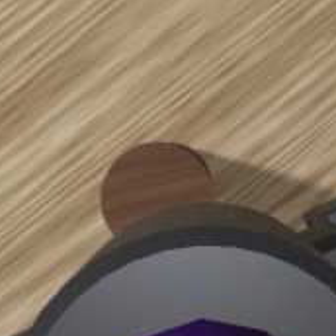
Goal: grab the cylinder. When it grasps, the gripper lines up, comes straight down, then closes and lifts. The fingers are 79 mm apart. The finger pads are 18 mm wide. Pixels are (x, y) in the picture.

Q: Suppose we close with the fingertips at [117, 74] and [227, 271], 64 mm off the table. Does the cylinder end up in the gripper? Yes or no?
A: Yes
